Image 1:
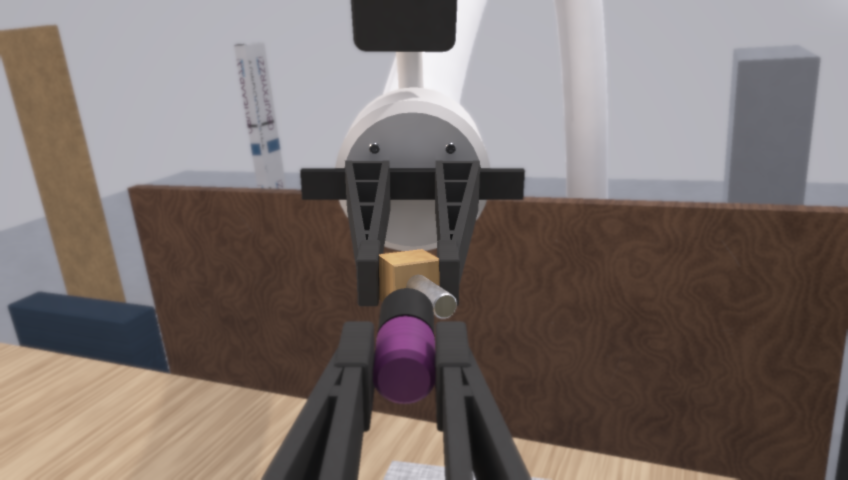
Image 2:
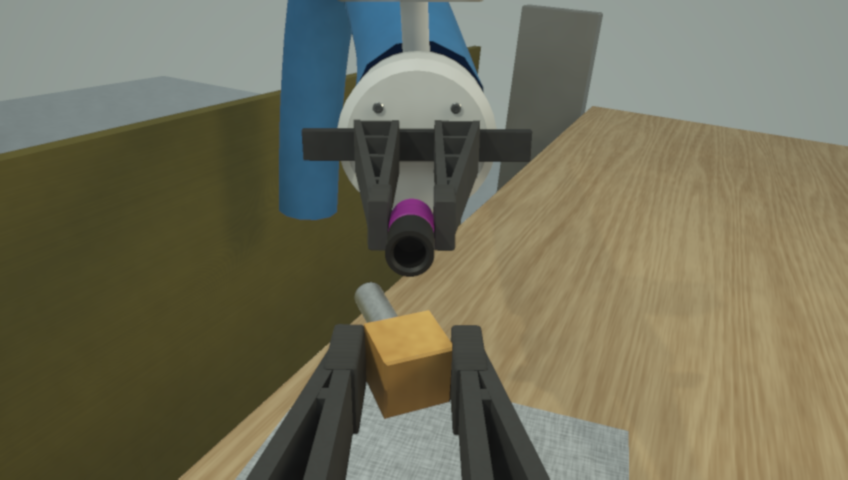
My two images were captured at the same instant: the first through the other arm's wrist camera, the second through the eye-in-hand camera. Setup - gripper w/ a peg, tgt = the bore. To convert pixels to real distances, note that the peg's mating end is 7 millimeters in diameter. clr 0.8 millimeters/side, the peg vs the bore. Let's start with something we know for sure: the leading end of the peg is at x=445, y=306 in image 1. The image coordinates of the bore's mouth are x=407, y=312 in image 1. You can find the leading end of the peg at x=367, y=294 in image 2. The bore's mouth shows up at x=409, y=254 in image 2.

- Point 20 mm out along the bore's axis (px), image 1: x=408, y=277
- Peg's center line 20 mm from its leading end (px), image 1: x=417, y=286
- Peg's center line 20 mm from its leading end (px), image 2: x=395, y=343
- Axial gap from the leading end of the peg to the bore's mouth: 0.013 m
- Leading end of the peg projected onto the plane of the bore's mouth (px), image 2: x=372, y=272
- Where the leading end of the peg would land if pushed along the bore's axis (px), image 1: x=447, y=331
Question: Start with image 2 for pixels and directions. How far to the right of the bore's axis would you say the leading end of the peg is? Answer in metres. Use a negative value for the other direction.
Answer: -0.009
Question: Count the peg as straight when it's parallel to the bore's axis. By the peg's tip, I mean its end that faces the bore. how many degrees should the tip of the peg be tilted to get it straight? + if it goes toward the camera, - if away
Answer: -6°
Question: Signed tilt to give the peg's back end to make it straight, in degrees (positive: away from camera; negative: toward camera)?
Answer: -6°
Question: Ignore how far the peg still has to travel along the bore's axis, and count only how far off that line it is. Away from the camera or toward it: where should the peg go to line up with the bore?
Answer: Toward it
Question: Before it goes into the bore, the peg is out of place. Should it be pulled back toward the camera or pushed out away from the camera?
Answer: Pulled back
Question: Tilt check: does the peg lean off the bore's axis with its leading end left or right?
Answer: Left
